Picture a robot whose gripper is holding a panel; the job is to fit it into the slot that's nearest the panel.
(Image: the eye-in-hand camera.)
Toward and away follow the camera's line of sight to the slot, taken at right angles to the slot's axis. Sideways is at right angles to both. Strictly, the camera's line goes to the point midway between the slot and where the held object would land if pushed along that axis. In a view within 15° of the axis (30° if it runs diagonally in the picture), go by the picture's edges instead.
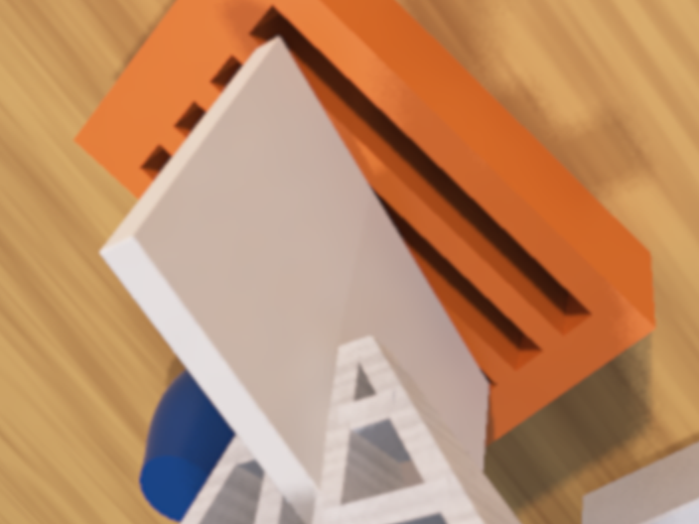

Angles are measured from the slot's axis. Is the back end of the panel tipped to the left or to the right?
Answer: right
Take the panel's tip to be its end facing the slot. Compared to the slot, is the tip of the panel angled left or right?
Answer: Left.
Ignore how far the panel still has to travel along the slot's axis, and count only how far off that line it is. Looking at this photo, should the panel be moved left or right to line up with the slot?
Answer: It should be moved left.
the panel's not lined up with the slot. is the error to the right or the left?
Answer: to the right
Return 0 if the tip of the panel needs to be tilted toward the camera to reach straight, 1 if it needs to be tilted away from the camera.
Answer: 1
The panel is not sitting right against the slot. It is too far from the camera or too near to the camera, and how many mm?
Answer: Too near to the camera, by 1.1 mm.
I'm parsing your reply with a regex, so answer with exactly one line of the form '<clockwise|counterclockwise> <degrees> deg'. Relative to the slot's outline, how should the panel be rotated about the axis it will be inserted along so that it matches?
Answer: counterclockwise 19 deg
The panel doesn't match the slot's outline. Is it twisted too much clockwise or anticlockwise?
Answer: clockwise
